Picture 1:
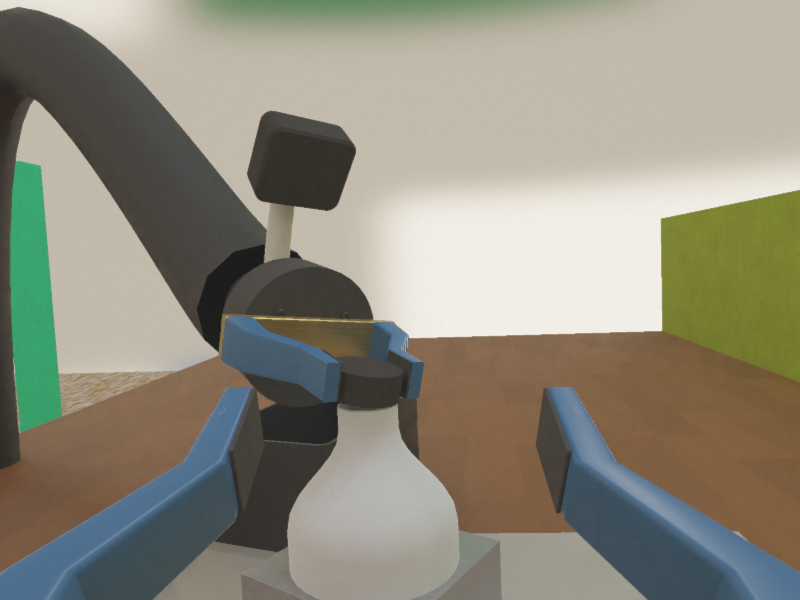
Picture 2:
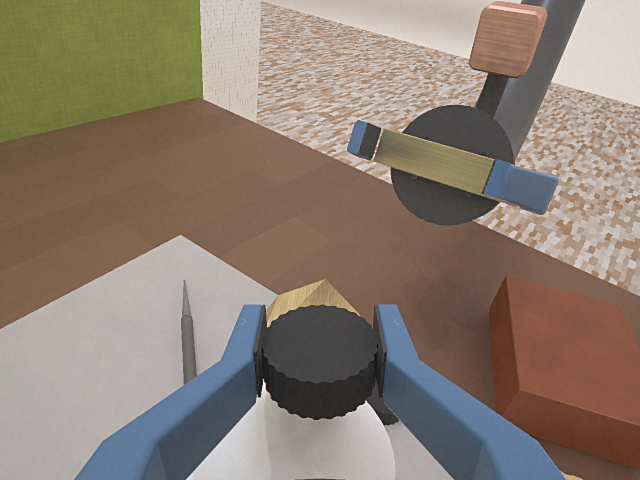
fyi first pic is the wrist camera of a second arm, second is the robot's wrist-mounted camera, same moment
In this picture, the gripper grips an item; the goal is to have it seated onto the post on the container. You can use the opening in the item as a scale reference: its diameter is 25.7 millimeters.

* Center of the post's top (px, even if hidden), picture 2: (313, 376)

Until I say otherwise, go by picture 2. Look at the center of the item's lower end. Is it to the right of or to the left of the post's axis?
Right
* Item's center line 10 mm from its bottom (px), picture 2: (319, 345)
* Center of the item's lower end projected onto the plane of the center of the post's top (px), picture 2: (318, 380)
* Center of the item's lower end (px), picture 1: (362, 395)
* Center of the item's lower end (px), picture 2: (319, 373)
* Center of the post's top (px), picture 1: (367, 403)
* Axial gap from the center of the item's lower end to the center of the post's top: 3 mm
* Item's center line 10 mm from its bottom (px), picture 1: (365, 371)
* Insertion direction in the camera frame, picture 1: [0.04, 1.00, 0.07]

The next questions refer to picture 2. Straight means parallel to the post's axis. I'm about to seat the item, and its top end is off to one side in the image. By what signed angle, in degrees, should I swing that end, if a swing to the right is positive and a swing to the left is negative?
8°

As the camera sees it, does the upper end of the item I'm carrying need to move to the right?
Yes

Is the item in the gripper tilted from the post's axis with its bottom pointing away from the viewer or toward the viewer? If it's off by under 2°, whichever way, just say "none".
Toward
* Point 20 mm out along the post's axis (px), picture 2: (322, 328)
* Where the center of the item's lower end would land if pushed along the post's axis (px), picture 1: (362, 403)
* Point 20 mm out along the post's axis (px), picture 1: (365, 354)

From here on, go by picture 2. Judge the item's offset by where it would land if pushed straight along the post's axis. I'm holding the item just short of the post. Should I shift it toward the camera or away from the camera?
I should shift it away from the camera.

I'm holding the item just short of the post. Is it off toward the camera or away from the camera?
It's off toward the camera.
